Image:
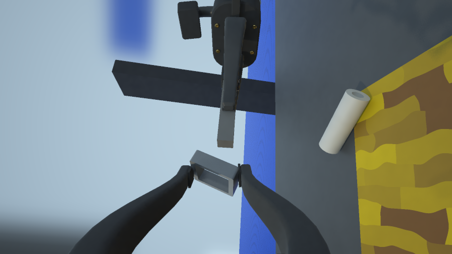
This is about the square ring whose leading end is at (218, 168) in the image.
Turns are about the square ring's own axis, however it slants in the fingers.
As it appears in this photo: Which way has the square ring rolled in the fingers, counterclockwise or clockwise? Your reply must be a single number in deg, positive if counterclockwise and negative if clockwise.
-1
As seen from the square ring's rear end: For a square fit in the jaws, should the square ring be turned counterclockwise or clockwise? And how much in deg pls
1° counterclockwise
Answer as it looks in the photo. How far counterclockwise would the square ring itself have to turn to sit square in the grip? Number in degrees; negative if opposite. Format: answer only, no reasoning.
1
